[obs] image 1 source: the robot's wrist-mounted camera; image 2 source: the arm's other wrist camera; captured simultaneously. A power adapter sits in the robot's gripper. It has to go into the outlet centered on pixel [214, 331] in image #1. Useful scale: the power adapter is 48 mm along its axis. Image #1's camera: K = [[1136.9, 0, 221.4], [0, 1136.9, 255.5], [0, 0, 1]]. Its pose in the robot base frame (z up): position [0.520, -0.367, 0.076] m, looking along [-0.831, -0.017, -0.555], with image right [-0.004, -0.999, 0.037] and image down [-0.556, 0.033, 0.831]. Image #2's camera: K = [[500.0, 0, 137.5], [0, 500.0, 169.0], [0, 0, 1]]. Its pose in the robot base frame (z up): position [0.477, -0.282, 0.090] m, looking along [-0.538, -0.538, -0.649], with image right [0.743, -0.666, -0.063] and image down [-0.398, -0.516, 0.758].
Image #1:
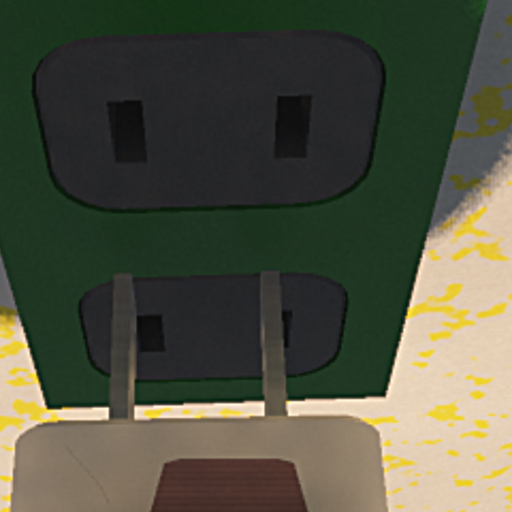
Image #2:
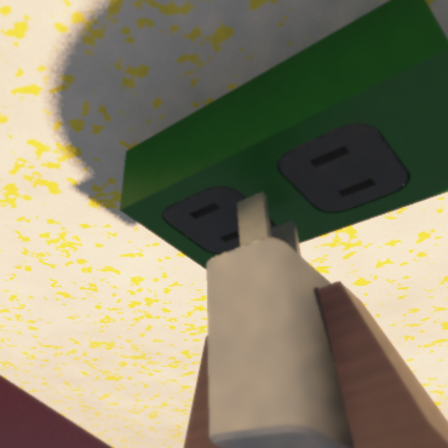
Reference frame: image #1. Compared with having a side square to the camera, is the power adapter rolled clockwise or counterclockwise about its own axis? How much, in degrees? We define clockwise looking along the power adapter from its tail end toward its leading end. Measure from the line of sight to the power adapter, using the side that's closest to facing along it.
Counterclockwise, 1 degree
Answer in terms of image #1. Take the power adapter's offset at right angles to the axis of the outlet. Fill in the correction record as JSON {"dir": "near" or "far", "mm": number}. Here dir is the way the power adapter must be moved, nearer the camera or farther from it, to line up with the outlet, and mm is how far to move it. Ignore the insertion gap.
{"dir": "far", "mm": 13}
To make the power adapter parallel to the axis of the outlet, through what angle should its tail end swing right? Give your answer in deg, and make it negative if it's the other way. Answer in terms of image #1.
1
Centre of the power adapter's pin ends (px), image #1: (197, 288)
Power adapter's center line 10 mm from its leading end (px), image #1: (198, 389)
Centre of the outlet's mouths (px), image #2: (220, 223)
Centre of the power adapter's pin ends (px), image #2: (266, 211)
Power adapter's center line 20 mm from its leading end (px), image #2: (276, 293)
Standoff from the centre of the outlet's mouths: 3 mm
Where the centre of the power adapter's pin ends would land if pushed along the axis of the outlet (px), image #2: (265, 200)
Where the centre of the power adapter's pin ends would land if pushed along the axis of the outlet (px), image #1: (196, 258)
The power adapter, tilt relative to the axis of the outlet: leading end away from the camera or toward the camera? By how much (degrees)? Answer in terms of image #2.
Away, 1 degree
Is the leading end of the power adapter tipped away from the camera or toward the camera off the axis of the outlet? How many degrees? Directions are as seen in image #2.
Away, 1 degree
